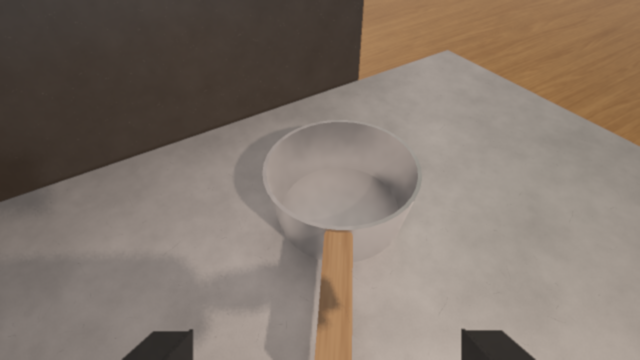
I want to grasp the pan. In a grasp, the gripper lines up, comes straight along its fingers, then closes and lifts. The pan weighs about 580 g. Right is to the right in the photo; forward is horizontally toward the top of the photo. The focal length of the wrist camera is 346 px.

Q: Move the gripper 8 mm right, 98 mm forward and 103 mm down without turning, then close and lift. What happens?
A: It swings in the fingers, since they grip too far from its center of mass.

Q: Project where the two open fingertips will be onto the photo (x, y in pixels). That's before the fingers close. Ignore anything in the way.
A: (272, 262) and (399, 261)

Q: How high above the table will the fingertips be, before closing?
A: 39 mm
